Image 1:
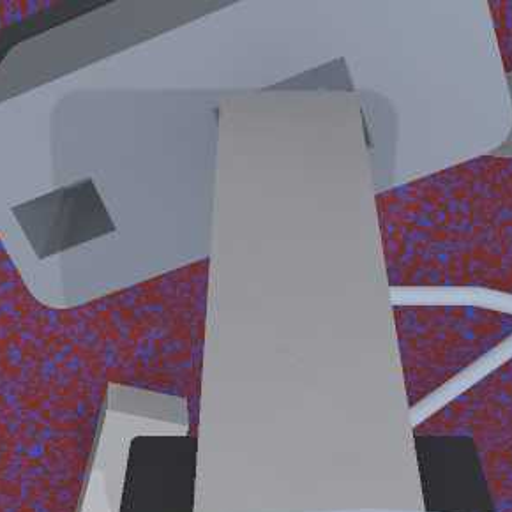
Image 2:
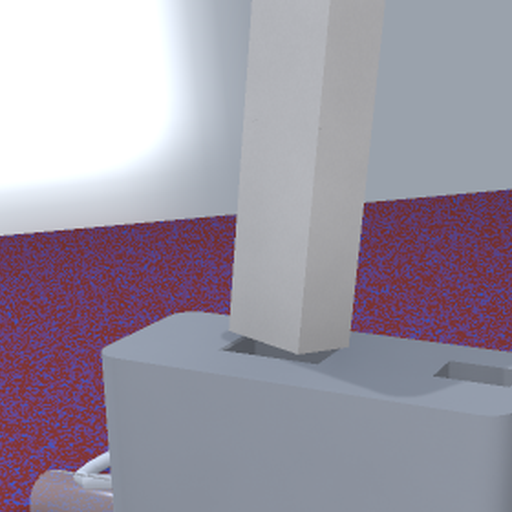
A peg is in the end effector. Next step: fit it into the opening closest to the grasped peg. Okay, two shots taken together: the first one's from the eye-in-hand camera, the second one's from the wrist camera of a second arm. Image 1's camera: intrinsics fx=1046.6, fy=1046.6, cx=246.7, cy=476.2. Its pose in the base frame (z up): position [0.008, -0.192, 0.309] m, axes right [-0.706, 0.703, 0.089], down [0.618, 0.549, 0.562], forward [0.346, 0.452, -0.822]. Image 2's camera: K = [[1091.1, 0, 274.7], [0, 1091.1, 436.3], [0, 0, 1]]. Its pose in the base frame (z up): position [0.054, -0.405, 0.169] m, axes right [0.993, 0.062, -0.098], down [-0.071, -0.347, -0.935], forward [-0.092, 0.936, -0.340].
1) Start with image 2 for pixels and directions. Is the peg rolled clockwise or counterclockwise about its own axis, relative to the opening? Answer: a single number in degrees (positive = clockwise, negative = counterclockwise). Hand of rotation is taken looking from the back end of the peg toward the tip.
22
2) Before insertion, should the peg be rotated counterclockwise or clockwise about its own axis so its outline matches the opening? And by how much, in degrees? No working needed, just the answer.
counterclockwise, 22°
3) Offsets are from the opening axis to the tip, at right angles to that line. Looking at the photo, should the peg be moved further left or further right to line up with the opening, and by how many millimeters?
Further left, 1.1 mm
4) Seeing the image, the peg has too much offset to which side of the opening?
The right
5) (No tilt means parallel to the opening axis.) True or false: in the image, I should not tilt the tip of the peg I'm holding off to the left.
True
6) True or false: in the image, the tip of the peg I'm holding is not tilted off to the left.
False
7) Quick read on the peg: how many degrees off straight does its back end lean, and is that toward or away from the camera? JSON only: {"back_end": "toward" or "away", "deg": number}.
{"back_end": "away", "deg": 4}
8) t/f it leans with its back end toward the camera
false
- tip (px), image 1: [287, 134]
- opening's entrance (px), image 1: [293, 129]
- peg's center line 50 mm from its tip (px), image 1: [293, 266]
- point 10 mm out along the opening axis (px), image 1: [294, 145]
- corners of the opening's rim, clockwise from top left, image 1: [214, 111], [341, 60], [370, 146], [247, 192]
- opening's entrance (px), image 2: [284, 346]
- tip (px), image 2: [288, 338]
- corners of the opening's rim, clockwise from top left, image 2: [221, 349], [254, 330], [345, 343], [316, 363]
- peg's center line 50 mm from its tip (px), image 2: [305, 142]
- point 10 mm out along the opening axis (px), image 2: [283, 309]
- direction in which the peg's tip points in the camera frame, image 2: [-0.08, 0.95, 0.31]
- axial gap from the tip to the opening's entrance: 2.2 mm
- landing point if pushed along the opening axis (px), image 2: [288, 346]
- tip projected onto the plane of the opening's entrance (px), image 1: [287, 131]
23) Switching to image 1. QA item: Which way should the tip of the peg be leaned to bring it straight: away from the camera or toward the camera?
The tip should be leaned 7° away from the camera.
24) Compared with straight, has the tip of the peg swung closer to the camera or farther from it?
closer
